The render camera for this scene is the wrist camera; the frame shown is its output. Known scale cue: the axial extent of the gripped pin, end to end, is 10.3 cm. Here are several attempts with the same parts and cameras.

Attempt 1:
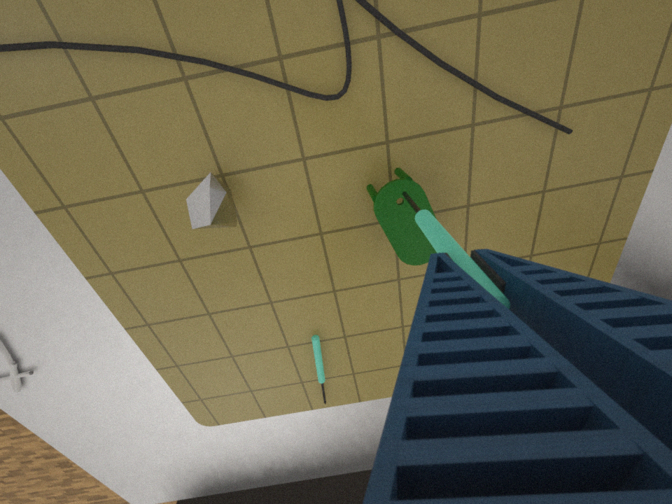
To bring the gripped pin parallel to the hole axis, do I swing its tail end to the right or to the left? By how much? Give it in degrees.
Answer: Right, 3.7°

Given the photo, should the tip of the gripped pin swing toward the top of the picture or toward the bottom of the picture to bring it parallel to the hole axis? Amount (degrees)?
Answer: Up, 2.1°

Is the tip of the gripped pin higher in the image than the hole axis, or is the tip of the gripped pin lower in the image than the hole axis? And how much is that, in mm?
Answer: Higher, 8.8 mm

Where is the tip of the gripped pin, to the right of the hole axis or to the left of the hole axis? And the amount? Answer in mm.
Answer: Left, 1.8 mm

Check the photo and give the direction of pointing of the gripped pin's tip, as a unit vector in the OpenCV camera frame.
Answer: [0.01, -0.46, 0.89]

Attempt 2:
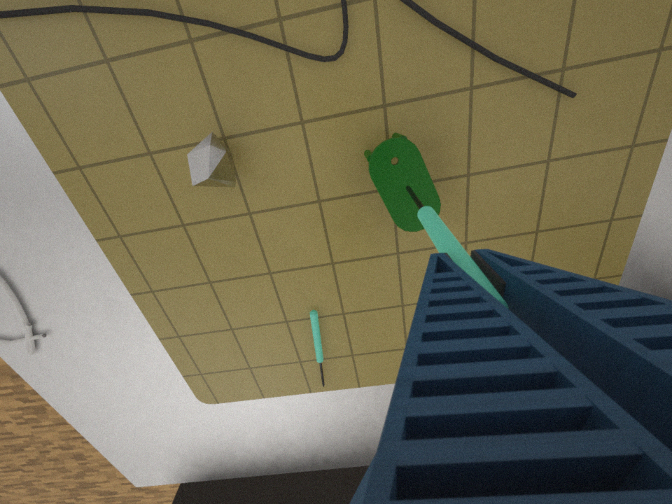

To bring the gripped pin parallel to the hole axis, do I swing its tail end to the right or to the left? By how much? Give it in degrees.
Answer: Right, 1.0°

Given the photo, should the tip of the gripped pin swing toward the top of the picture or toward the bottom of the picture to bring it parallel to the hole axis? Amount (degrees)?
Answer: Down, 2.4°

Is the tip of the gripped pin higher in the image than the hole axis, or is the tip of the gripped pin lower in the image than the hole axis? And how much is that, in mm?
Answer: Lower, 9.7 mm

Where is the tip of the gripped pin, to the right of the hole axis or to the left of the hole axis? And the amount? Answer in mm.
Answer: Right, 3.6 mm

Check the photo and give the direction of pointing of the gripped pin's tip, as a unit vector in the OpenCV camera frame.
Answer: [0.02, -0.50, 0.87]

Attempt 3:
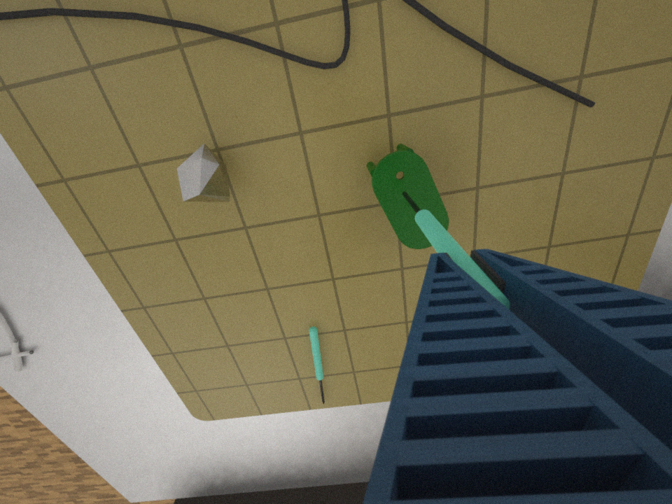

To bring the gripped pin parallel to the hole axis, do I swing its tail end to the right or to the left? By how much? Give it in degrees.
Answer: 0.0°

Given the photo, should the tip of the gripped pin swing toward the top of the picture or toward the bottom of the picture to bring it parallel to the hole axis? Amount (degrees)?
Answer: 0.0°

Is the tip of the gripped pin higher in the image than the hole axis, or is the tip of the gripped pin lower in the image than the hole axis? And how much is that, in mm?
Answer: Lower, 7.8 mm

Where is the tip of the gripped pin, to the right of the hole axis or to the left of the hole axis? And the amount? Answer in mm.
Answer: Right, 1.4 mm

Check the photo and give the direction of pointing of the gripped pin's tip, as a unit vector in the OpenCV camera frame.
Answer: [0.01, -0.46, 0.89]

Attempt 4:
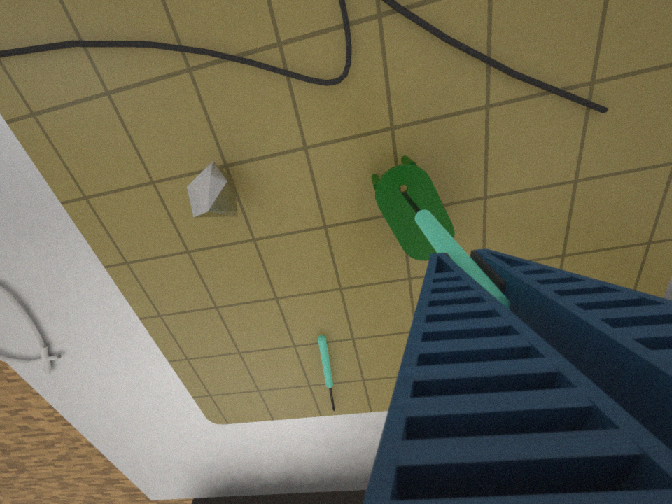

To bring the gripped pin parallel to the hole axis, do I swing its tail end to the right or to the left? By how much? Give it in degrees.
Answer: Left, 2.6°

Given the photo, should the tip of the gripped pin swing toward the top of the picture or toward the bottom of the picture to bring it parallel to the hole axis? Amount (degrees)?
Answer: Down, 0.2°

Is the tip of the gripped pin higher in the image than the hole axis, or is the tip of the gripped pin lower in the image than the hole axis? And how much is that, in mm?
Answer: Lower, 1.3 mm

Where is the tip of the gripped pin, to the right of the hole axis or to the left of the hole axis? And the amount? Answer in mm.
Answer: Left, 0.4 mm

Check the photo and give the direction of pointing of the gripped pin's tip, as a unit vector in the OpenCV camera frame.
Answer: [0.01, -0.46, 0.89]

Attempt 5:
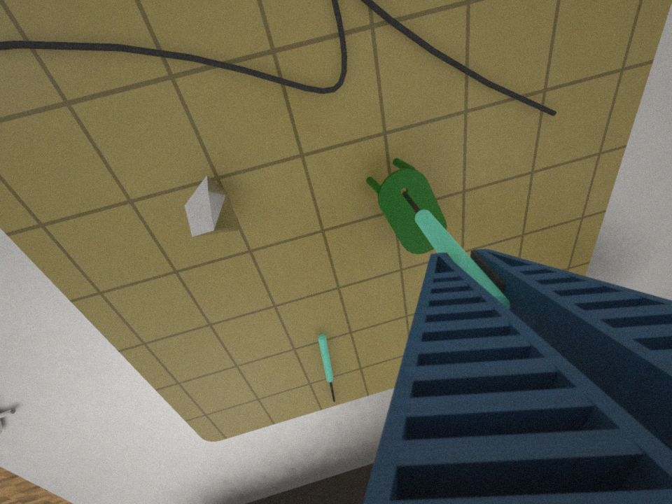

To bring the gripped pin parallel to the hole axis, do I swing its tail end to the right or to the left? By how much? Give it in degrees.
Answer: Right, 10.2°

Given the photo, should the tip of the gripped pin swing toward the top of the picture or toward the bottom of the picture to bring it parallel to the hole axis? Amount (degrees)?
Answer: Up, 2.3°

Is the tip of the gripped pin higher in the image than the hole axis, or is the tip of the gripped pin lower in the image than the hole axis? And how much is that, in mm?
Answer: Higher, 3.7 mm

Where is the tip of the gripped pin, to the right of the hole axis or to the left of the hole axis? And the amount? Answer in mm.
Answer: Left, 6.0 mm

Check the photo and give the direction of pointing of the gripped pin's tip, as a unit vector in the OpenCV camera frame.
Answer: [0.01, -0.46, 0.89]

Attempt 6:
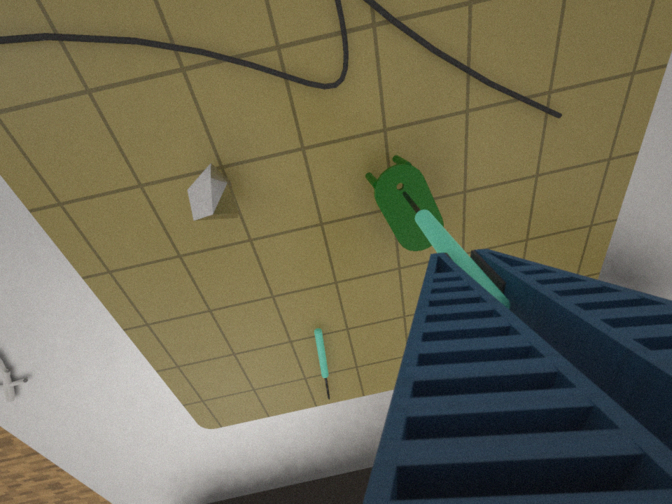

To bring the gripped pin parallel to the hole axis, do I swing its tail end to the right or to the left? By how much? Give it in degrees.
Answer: Right, 6.0°

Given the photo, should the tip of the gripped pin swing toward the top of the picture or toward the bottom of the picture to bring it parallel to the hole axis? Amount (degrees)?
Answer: Up, 1.1°

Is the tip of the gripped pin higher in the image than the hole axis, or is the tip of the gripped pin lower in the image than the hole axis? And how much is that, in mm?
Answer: Higher, 1.5 mm

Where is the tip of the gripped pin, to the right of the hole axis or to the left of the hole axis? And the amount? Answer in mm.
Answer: Left, 3.6 mm

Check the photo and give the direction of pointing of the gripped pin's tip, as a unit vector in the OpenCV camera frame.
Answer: [0.01, -0.46, 0.89]

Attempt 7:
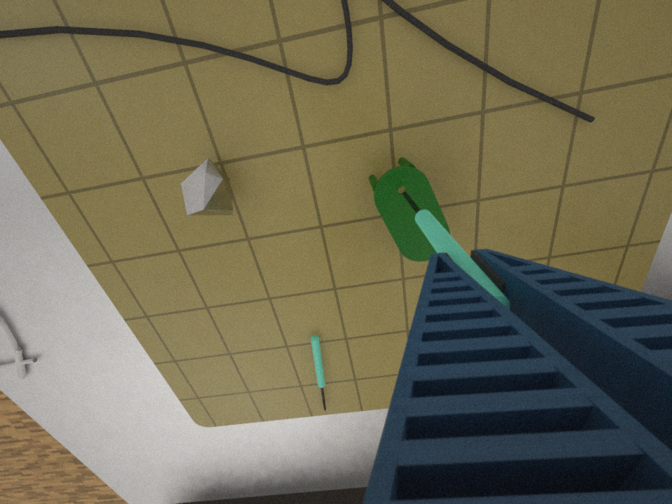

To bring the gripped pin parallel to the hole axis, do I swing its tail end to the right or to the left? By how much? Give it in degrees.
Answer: 0.0°

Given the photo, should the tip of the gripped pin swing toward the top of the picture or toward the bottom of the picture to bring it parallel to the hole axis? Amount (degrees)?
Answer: 0.0°

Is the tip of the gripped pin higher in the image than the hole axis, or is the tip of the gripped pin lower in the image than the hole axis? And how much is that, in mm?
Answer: 0.0 mm

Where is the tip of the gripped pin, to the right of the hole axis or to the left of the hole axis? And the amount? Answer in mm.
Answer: 0.0 mm

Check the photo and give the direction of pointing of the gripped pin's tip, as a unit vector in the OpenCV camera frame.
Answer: [0.01, -0.46, 0.89]

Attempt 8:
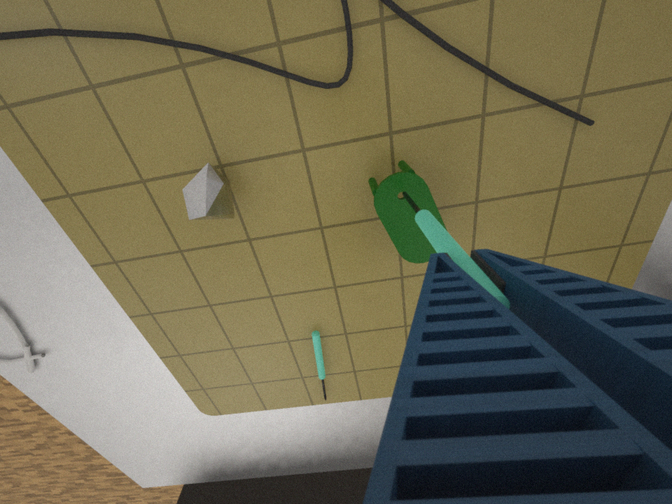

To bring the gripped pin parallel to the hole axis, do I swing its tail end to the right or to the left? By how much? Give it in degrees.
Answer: Right, 0.4°

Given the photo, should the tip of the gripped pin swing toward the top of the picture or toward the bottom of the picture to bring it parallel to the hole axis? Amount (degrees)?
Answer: Up, 3.1°

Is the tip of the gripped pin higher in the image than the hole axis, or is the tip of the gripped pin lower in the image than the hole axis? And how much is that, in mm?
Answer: Higher, 3.4 mm

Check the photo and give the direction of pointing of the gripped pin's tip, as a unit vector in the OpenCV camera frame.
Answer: [0.01, -0.46, 0.89]
